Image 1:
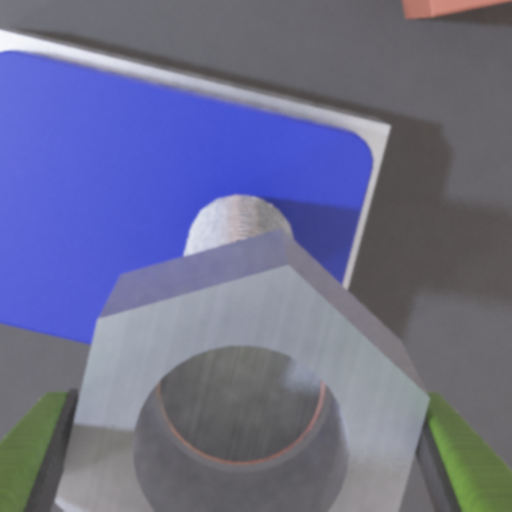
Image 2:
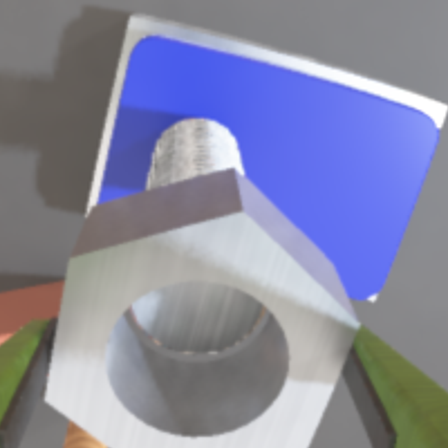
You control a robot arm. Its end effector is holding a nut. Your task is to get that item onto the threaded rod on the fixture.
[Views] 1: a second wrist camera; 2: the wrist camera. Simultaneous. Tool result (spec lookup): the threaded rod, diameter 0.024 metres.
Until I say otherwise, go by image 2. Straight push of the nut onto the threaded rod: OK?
Yes. It's lined up and straight, so push it straight on.
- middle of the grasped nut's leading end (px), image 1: [241, 385]
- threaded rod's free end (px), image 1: [240, 385]
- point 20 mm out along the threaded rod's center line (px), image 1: [240, 449]
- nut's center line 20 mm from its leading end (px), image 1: [241, 448]
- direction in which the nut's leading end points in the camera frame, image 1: [0.00, -0.12, 0.99]
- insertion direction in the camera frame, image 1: [0.00, -0.12, 0.99]
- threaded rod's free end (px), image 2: [197, 295]
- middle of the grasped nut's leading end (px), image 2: [196, 296]
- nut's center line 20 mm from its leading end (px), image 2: [197, 363]
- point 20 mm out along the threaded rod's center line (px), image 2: [198, 361]
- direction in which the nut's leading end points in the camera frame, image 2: [0.01, -0.47, 0.88]
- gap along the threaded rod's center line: 0.2 mm
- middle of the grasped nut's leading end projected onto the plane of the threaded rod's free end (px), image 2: [196, 295]
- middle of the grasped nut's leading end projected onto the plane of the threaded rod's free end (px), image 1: [241, 384]

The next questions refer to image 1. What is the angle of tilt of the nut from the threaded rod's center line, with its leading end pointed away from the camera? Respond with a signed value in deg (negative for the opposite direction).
0

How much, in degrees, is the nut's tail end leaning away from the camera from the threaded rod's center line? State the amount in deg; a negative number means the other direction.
0
